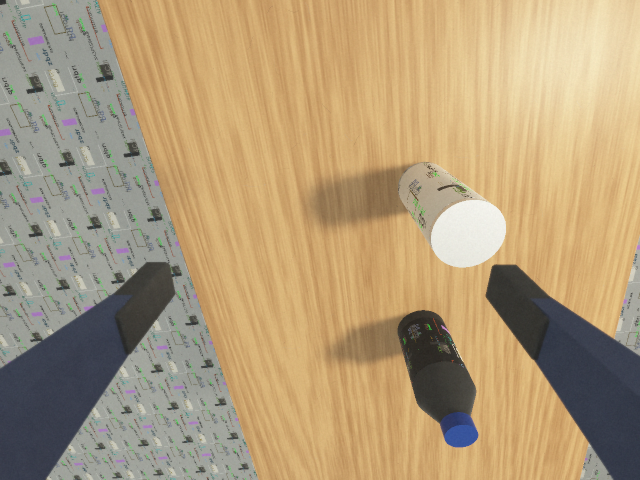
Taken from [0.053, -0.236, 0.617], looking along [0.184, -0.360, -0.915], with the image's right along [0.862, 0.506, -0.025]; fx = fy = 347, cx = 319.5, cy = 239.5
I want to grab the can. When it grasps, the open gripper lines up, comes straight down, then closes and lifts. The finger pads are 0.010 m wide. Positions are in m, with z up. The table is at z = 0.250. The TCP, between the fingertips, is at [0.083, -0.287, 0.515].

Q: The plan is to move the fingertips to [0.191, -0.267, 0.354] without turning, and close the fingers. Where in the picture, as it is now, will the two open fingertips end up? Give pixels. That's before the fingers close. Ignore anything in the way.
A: [389, 219] and [524, 219]

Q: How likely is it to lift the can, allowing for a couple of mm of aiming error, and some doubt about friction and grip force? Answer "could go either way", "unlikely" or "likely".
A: likely

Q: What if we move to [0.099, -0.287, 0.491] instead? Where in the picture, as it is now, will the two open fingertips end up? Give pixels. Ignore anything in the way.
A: [233, 266] and [493, 268]

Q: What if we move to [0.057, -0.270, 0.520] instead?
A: [103, 205] and [466, 205]
